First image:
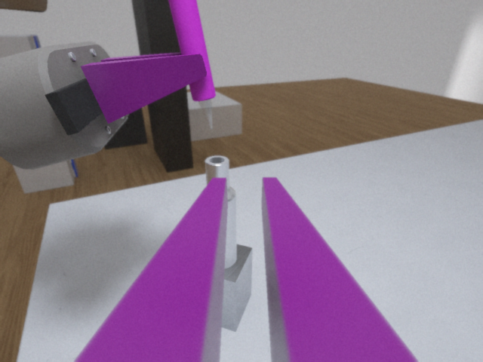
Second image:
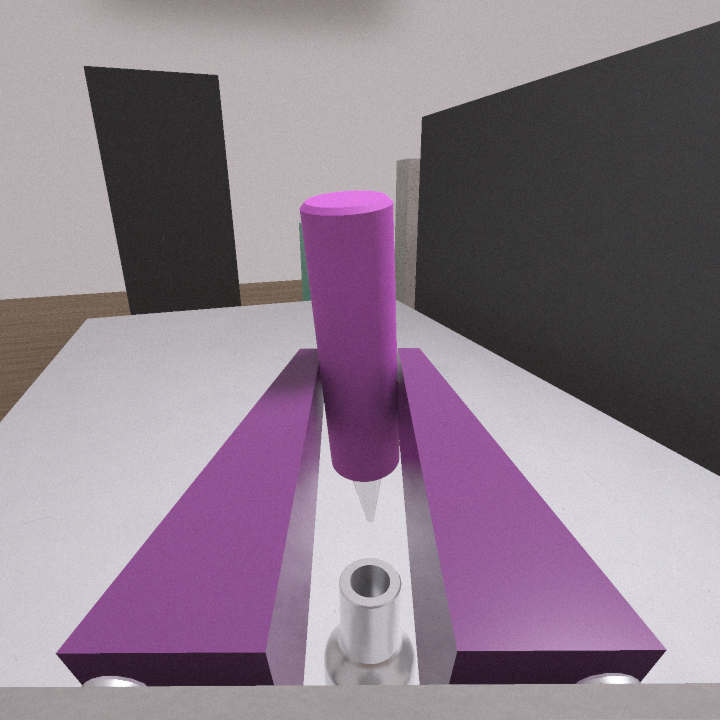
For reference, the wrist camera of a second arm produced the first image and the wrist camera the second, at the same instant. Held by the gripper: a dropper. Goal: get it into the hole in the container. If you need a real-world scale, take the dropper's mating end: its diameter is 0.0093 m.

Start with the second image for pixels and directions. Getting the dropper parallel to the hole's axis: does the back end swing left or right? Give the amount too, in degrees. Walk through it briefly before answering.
Tip at (370, 519)
50 mm back along its center line: (357, 352)
If it were straight, that would be at (370, 336)
The difference has a component of 12.8 px left
At about 4.69 px/mm, that's 12.8 / 4.69 = 2.7 mm
Its back end leans asin(2.7 / 50) = 3° that way, so its tip points right
=> Right, 3°

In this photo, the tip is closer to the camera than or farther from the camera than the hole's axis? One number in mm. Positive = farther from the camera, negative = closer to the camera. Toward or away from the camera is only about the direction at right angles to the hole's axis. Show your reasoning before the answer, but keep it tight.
The second image: tip at (370, 519), hole at (370, 580)
The first image: tip at (211, 128), hole at (216, 160)
Let g be the gap along the axis, d the offset away from the second image's camera, and s the offset to the right in the second image
s ≈ 0.0 mm
In the second image it looks 14.3 mm out along the axis: 0.68 g + 0.73 d = 14.3
In the first image it looks -3.1 mm across the axis (right is positive): 1.0 d = -3.1
Solving: g = 24.4 mm, d = -3.1 mm
=> -3.1

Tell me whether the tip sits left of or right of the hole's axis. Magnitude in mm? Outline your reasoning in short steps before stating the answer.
Tip at (370, 519), hole at (370, 580)
Gap along the axis ≈ 24.3 mm
Pushed straight in, it lands at (369, 589)
Its miss has a component of 0.1 px left
Scale that way ≈ 3.53 px/mm
Offset = 0.1 / 3.53 = 0.0 mm
=> 0.0 mm

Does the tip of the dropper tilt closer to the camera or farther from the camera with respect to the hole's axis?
Farther
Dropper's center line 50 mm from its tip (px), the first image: (194, 51)
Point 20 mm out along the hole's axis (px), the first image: (215, 134)
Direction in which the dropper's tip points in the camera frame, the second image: [0.06, 0.86, 0.50]
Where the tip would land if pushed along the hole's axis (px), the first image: (212, 160)
